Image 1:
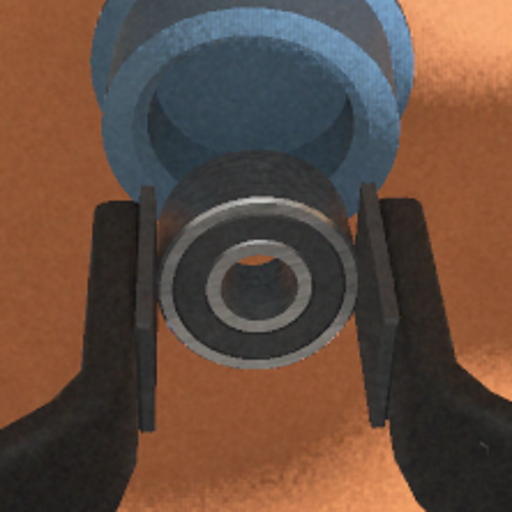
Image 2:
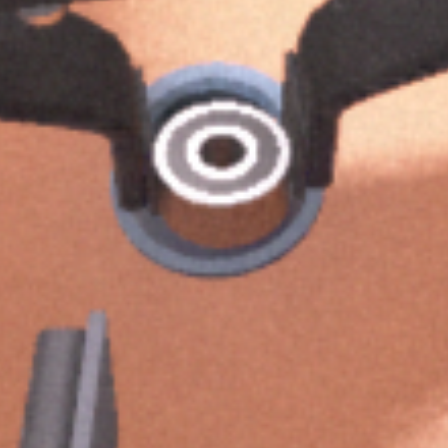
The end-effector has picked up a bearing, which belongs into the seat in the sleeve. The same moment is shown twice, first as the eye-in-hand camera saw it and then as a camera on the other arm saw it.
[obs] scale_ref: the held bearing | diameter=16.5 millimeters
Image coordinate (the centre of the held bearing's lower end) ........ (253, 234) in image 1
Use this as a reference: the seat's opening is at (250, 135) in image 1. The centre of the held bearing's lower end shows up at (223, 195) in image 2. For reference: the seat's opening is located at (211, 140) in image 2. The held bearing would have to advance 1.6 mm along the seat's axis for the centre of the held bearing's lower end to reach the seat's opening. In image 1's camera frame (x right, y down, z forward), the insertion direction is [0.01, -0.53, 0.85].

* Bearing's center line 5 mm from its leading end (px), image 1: (256, 266)
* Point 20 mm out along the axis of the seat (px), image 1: (245, 308)
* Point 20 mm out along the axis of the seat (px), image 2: (198, 47)
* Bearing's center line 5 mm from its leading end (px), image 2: (222, 168)
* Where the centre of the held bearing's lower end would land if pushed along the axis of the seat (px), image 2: (224, 202)
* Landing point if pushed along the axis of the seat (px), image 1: (253, 221)
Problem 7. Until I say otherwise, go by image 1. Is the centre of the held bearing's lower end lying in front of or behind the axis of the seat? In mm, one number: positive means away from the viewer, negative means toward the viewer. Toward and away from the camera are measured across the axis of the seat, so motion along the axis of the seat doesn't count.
9
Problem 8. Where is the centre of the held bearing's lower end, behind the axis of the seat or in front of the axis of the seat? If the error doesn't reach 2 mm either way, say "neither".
Behind
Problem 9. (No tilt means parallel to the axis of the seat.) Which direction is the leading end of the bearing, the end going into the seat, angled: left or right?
left
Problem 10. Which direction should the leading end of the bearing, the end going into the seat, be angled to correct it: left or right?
right
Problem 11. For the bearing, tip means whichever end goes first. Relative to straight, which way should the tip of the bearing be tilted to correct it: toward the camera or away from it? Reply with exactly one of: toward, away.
toward
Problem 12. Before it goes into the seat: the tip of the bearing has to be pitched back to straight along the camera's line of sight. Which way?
Toward the lens
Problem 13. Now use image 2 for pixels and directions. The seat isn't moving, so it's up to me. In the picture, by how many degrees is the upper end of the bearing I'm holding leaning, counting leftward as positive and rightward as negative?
-3.9°
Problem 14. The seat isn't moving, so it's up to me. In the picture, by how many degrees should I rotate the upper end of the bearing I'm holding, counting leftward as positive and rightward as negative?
3.9°
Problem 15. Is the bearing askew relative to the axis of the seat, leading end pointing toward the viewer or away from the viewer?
Toward
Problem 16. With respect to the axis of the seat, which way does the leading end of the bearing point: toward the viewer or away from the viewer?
Toward
